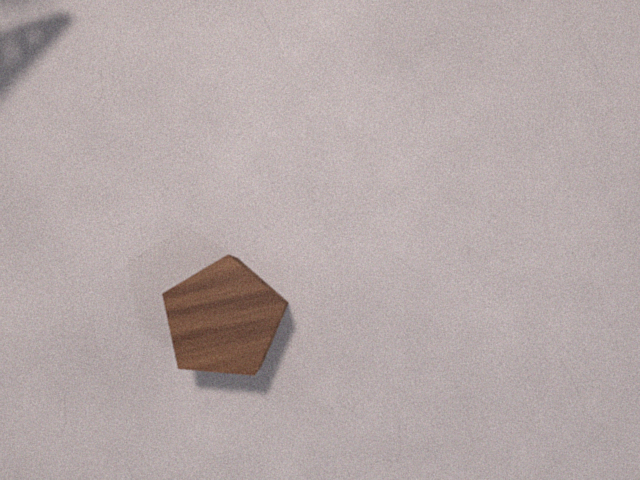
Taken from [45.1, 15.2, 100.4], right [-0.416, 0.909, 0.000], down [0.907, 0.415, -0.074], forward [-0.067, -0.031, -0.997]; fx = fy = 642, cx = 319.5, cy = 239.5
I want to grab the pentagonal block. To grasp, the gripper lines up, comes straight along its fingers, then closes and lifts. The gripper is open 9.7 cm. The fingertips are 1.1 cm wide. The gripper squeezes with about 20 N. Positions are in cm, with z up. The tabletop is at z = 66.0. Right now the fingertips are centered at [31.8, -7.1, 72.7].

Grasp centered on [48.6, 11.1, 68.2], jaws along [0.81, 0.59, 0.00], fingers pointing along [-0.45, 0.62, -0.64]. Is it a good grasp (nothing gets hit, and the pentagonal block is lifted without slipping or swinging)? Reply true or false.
true
